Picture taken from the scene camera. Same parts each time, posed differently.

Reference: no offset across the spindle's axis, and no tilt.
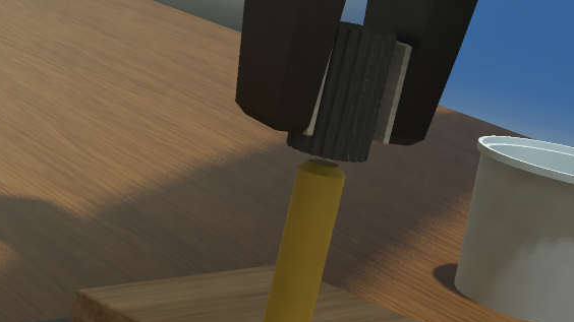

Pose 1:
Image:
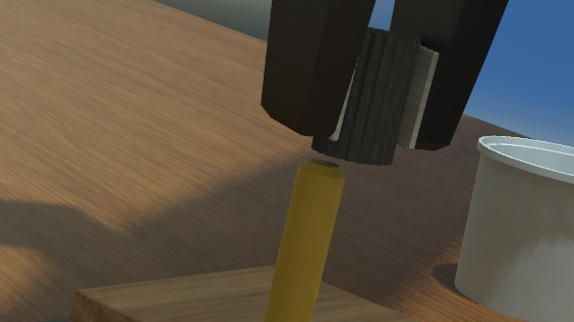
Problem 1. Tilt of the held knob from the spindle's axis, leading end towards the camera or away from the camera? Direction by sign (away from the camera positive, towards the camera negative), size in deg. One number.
-1
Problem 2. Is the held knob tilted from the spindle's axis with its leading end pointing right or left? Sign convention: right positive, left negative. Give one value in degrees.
1
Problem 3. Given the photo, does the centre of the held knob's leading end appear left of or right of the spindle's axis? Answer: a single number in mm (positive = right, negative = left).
4
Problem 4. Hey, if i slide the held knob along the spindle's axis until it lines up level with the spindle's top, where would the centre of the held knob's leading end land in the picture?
[348, 166]
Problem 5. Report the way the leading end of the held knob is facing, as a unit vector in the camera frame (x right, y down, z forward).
[-0.17, 0.95, 0.27]

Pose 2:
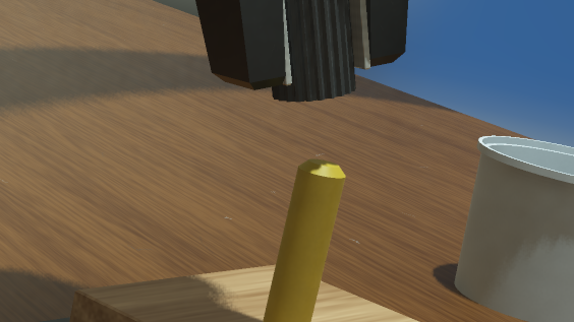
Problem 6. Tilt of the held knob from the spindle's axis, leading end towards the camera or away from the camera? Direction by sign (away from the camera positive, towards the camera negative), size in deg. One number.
4
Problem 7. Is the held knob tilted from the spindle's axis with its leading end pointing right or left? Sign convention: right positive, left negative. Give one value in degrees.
17
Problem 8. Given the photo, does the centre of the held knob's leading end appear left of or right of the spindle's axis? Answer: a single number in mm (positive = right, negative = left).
-4
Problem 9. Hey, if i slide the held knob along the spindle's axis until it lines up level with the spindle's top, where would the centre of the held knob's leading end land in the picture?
[299, 156]
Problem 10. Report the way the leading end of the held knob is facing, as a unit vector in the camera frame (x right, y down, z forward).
[0.13, 0.95, 0.30]

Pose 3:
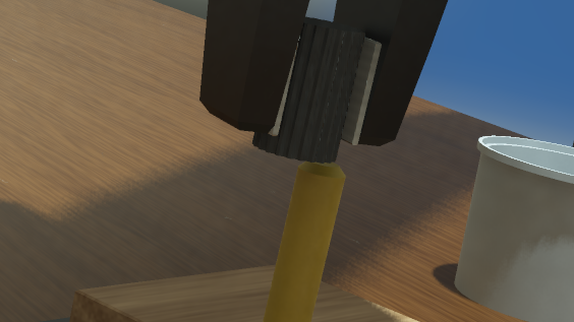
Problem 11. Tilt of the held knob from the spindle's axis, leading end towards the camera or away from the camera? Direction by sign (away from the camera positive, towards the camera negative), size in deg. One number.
0
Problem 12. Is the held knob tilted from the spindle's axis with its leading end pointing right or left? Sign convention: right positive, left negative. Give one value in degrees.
0
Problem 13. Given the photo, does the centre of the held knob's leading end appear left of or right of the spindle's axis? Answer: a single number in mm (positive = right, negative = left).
-6
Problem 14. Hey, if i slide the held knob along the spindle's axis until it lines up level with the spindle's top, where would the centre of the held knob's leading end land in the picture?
[290, 165]
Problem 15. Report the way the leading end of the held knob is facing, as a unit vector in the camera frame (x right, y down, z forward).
[-0.18, 0.94, 0.28]

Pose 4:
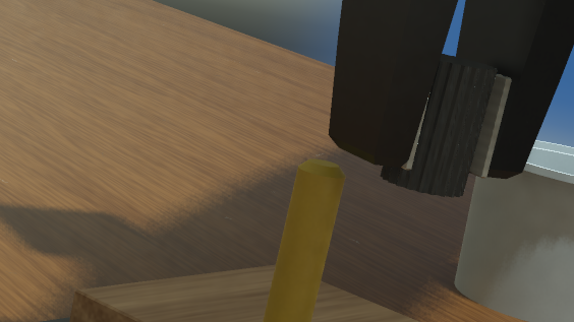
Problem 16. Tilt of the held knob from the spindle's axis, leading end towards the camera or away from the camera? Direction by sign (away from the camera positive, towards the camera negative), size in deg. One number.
0
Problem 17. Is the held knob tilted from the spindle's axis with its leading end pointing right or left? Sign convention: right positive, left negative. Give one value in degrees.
-1
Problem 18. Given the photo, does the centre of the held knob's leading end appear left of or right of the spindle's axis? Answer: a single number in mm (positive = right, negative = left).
17
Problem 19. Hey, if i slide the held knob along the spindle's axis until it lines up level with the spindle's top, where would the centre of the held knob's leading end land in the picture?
[421, 186]
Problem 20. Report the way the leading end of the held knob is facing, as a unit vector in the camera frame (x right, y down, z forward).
[-0.19, 0.94, 0.28]
